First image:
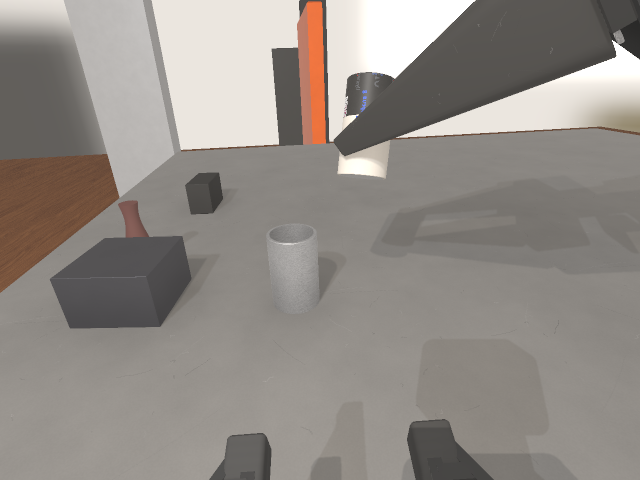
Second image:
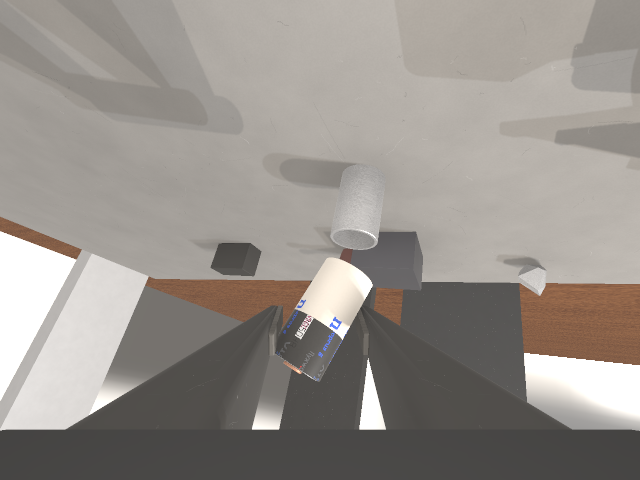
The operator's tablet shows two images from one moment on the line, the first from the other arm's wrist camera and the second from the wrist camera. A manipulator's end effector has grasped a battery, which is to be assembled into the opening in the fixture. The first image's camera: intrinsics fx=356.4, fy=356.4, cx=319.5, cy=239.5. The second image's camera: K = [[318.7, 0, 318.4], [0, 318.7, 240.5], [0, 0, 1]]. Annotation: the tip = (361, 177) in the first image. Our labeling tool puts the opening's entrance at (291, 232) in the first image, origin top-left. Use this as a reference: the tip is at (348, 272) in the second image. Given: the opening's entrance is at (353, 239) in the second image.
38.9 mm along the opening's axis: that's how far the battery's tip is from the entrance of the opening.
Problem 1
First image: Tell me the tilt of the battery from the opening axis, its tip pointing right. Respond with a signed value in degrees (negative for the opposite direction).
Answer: -8

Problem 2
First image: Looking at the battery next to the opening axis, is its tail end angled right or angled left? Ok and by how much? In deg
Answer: right, 8°

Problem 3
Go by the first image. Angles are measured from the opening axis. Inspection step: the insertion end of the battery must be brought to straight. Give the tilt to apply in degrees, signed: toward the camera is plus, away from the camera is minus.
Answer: -19°

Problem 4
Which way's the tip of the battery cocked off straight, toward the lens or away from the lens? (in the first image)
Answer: Toward

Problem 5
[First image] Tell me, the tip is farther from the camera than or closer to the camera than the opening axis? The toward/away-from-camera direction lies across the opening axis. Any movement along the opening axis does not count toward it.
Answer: closer

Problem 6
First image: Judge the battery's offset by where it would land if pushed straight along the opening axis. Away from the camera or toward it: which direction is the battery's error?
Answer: Toward the camera.
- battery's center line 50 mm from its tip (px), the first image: (371, 80)
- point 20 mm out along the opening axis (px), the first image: (289, 202)
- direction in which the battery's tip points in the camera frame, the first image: [-0.10, 0.99, 0.11]
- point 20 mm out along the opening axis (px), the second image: (348, 267)
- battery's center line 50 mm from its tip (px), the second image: (293, 366)
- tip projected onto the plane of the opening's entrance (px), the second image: (359, 205)
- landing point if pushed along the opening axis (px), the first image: (360, 242)

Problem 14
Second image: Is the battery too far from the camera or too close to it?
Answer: Too close to the camera, by 44.8 mm.

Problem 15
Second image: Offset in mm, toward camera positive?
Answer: 44.8 mm

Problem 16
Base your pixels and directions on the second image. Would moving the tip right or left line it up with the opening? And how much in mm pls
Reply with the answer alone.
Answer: left, 0.4 mm

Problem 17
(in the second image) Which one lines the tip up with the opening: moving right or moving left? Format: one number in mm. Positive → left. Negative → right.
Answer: 0.4
